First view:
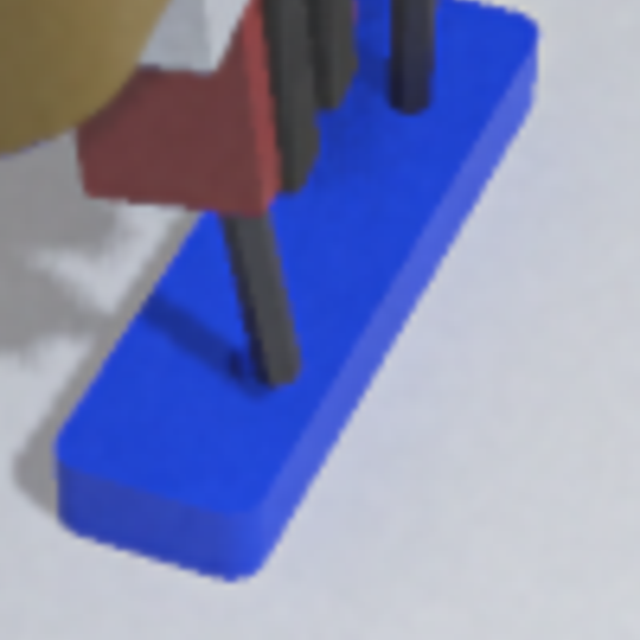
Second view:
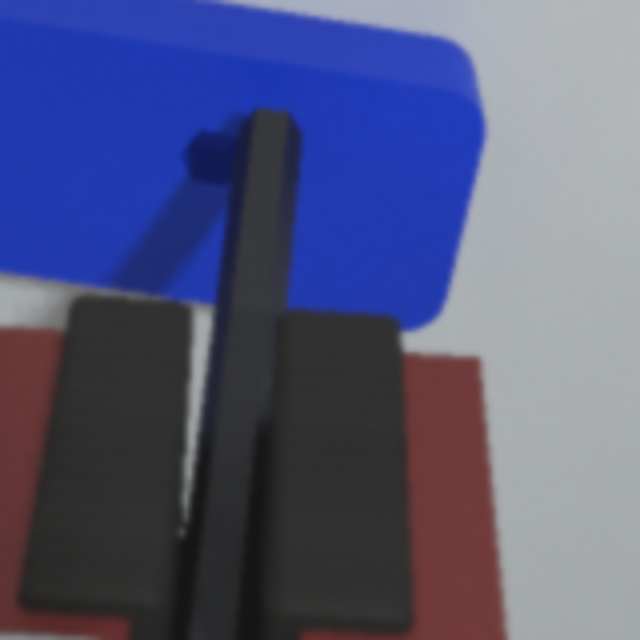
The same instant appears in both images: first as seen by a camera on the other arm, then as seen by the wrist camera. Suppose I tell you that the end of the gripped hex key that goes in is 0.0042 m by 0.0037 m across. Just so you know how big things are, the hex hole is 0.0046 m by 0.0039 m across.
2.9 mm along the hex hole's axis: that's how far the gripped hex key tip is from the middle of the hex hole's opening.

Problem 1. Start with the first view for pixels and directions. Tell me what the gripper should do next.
Tilt the gripped hex key's tail end 10 deg right and 6 deg to the near side, pivoting on its tip. Twist it 6 deg clockwise, as seen from its tail end. Move the gripped hex key 2.8 mm left and 4.6 mm to the far side. Then slide it straight in.
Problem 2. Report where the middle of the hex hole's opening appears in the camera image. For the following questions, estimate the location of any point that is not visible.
[246, 363]
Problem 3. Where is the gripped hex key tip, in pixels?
[279, 375]
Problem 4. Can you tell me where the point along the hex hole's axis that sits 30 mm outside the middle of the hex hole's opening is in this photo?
[246, 83]
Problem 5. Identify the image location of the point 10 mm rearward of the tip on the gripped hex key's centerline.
[258, 279]
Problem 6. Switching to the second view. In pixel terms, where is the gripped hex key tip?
[271, 128]
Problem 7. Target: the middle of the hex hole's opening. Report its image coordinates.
[213, 158]
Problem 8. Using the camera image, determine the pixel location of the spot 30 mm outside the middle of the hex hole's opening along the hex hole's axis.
[192, 437]
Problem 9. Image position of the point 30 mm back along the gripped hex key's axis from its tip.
[228, 498]
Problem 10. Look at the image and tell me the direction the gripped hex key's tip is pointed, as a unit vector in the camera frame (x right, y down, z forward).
[0.07, -0.54, 0.84]
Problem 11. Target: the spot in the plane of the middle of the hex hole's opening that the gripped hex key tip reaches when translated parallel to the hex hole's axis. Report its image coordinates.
[271, 108]
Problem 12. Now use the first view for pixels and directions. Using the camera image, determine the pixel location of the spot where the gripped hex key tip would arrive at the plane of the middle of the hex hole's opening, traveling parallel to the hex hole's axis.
[279, 400]
